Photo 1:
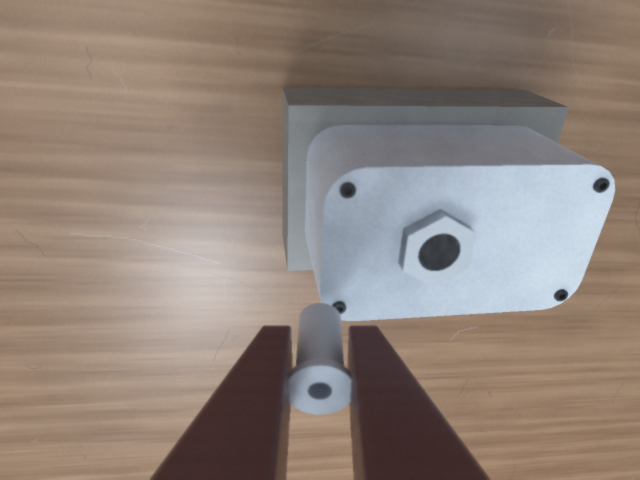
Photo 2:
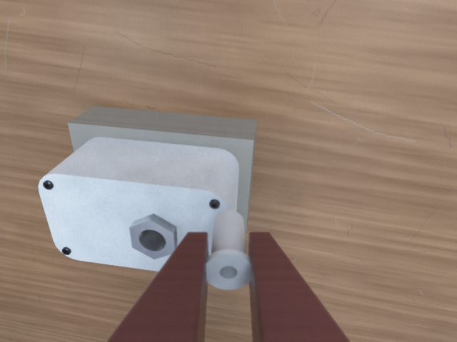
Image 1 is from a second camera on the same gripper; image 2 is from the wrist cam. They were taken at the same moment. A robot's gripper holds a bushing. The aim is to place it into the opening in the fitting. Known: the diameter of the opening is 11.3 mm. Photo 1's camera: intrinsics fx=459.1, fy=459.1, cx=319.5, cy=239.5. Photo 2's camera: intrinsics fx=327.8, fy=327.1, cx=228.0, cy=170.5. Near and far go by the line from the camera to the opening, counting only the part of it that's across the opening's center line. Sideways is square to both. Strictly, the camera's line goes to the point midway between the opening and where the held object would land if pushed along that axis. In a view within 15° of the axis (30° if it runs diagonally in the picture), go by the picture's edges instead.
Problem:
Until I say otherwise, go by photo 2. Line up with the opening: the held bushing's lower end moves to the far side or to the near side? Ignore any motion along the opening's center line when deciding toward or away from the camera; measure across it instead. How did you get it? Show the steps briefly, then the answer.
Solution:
Photo 2: leading end at [228, 222], opening at [152, 240]
Photo 1: leading end at [319, 319], opening at [439, 252]
Let g be the gap along the axis, d the offset away from photo 2's camera, and s the offset to the right in photo 2
s ≈ 24.6 mm
In photo 2 it looks -16.8 mm out along the axis: 0.72 g + 0.69 d - 0.09 s = -16.8
In photo 1 it looks -2.4 mm out along the axis: 0.62 g - 0.45 d - 0.64 s = -2.4
Solving: g = 3.5 mm, d = -24.8 mm
Answer: far side

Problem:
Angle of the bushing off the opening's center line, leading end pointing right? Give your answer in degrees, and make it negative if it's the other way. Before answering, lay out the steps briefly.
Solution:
Leading end at [228, 222]
20 mm back along its center line: [228, 263]
If it were straight, that would be at [219, 263]
The difference has a component of 8.6 px right
At about 3.25 px/mm, that's 8.6 / 3.25 = 2.6 mm
Its back end leans asin(2.6 / 20) = 7° that way, so its leading end points left
Answer: -7

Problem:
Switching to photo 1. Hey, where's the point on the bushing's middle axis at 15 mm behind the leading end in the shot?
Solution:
[319, 361]

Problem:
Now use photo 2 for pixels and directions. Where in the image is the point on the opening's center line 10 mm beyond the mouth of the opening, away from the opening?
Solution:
[143, 258]

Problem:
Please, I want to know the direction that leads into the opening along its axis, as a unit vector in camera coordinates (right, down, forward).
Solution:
[0.14, -0.49, 0.86]

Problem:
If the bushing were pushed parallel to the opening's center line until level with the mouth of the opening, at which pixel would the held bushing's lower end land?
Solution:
[229, 216]

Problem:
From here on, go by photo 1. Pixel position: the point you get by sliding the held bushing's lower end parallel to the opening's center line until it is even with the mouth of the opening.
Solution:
[318, 311]

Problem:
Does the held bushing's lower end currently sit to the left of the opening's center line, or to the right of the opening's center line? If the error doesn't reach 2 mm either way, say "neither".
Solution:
left

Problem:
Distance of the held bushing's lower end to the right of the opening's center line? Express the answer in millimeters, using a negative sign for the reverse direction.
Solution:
-35.1
